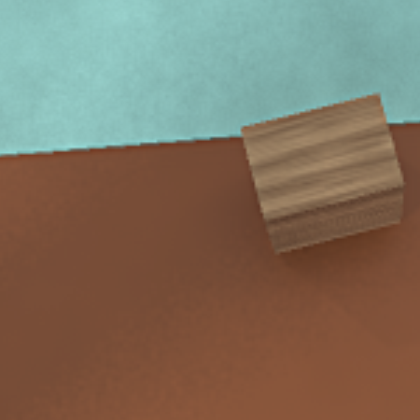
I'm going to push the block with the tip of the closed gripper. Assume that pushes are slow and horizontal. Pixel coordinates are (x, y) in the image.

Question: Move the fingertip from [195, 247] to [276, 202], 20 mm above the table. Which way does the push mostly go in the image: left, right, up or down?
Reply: right

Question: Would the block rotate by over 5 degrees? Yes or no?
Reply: No
